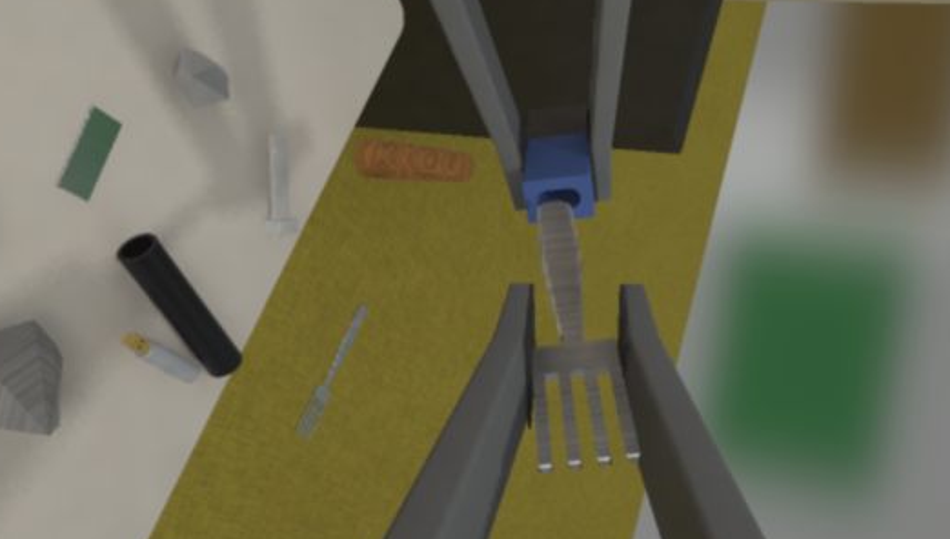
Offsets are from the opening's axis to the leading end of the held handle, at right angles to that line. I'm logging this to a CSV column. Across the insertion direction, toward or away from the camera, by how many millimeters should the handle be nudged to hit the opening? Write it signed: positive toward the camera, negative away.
-3.6
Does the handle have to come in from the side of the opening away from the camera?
No
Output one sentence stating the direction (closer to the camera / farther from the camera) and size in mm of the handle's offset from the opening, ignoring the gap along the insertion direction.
The handle is 3.6 mm closer to the camera.
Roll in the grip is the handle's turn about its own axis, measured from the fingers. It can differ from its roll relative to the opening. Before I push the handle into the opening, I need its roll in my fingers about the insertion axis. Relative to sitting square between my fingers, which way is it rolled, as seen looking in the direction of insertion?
Counterclockwise
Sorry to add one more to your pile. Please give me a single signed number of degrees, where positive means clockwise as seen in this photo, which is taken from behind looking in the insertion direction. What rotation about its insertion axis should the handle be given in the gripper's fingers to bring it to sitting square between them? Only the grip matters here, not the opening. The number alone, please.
5
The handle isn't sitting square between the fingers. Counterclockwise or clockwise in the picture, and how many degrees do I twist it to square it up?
Clockwise, 5°
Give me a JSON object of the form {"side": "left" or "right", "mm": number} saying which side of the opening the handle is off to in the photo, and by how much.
{"side": "left", "mm": 1.7}
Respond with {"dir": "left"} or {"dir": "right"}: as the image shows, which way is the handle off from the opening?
{"dir": "left"}
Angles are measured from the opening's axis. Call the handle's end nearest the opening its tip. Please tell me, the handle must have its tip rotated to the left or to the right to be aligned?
To the right.
